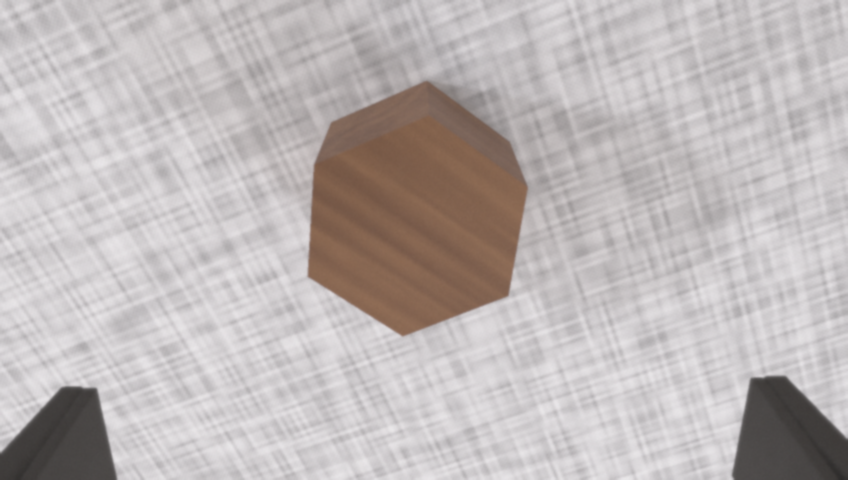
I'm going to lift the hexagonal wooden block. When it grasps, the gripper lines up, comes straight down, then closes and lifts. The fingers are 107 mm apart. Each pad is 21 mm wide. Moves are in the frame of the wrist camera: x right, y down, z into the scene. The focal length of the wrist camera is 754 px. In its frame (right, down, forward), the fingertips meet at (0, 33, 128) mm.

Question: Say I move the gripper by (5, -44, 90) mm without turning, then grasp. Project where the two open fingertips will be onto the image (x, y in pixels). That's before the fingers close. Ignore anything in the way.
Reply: (257, 204) and (627, 199)

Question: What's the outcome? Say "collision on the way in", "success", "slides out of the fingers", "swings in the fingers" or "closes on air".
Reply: success
